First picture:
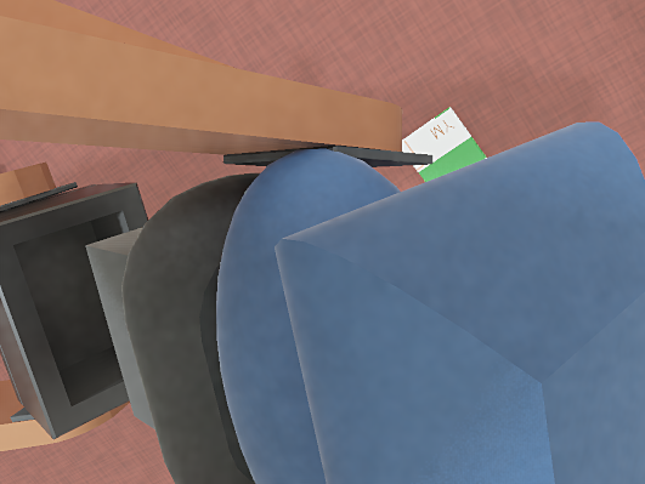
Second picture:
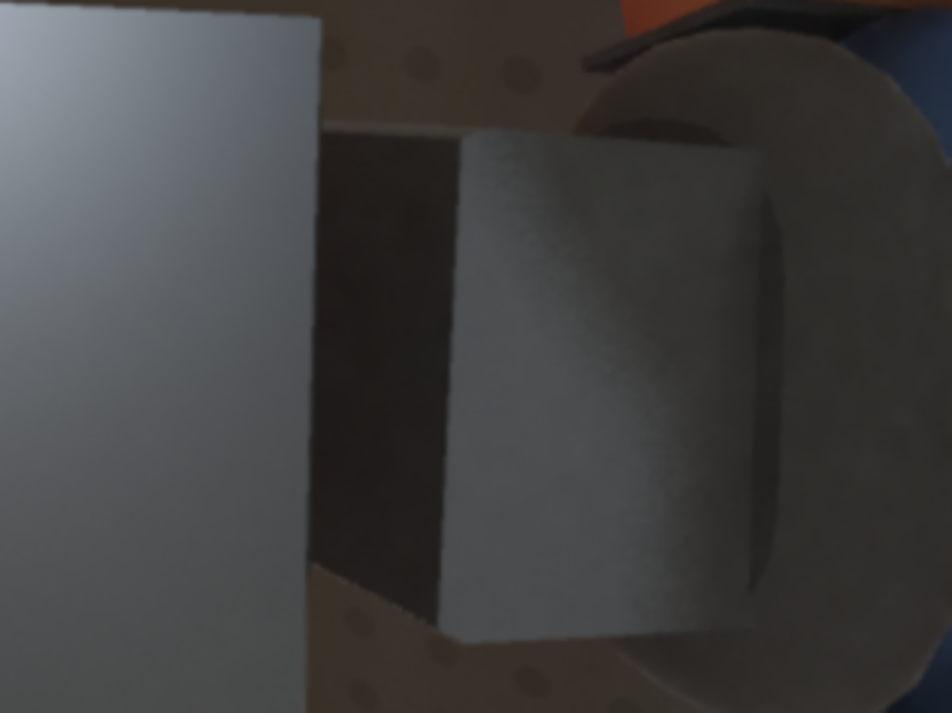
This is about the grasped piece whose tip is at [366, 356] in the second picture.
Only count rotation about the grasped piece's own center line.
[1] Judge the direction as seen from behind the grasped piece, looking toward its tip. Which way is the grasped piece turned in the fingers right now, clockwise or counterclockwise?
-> Counterclockwise

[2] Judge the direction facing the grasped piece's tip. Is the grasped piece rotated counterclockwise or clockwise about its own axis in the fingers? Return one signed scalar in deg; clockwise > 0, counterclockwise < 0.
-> 16

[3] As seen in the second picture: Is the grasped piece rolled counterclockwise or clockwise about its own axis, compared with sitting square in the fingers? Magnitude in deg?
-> Clockwise, 16 degrees

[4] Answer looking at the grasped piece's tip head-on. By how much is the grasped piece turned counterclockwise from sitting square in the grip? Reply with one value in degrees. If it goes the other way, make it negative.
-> -16
